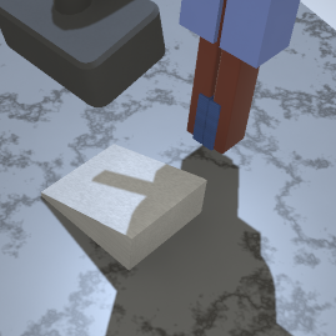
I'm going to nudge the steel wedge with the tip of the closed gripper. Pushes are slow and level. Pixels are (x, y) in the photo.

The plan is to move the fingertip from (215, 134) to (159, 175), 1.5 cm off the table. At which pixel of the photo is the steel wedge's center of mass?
(133, 202)

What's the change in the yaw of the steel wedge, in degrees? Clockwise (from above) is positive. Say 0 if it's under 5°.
0
